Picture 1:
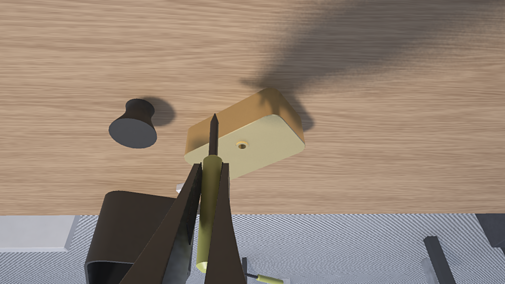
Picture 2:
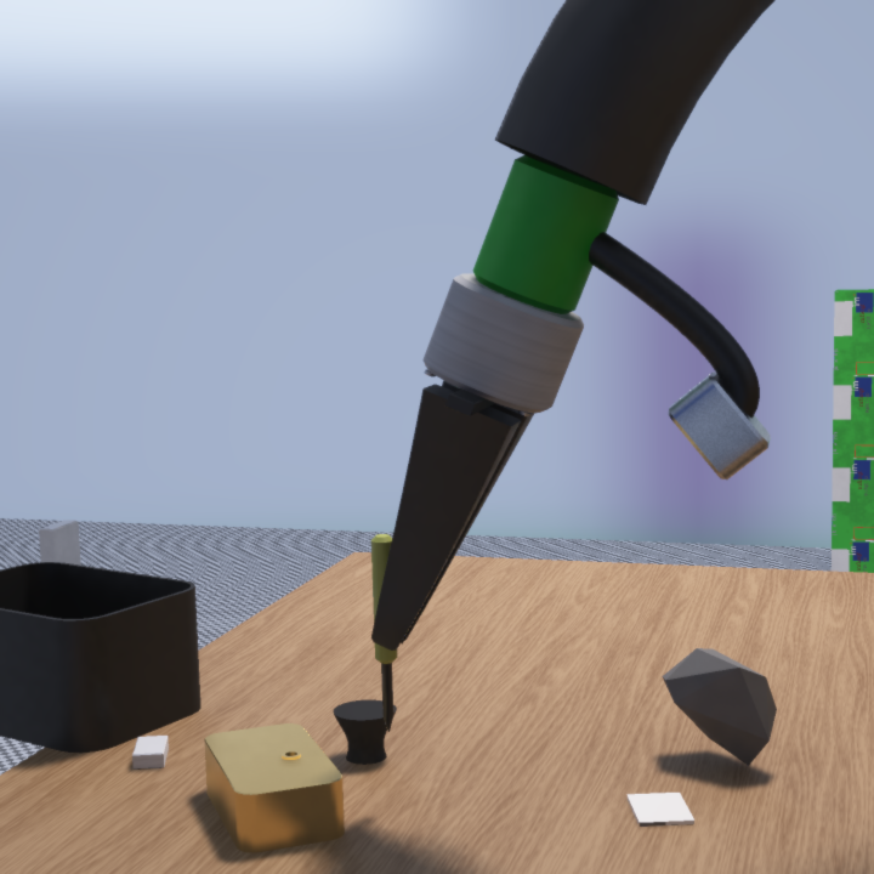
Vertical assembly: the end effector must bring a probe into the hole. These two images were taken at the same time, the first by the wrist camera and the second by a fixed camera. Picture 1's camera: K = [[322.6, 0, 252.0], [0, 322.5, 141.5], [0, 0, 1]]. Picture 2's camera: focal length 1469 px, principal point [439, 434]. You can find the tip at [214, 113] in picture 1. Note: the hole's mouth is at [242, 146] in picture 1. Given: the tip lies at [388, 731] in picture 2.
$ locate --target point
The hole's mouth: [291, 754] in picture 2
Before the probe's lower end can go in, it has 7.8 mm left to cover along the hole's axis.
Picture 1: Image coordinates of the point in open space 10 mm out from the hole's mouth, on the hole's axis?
[242, 158]

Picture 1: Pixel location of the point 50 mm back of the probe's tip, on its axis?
[211, 186]

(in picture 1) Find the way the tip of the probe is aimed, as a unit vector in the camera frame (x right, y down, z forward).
[-0.04, -0.77, 0.63]

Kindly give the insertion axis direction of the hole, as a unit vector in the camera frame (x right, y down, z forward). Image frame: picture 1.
[-0.03, -0.77, 0.63]

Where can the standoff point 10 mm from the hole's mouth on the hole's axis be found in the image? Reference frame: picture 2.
[290, 732]

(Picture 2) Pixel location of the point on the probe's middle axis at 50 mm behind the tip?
[385, 623]

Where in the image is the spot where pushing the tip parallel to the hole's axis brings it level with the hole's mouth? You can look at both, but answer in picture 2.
[389, 748]

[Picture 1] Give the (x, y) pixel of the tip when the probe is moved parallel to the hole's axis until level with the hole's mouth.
[215, 104]

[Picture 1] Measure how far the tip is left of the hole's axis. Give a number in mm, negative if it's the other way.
18

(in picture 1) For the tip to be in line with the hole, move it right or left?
right

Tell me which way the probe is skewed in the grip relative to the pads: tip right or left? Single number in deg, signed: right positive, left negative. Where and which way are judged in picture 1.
-1

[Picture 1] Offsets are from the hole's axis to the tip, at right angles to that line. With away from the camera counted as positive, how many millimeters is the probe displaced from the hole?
-40 mm

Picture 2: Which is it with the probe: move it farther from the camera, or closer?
Move it closer to the camera, 1 mm.

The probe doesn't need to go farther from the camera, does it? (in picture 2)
No, it doesn't.
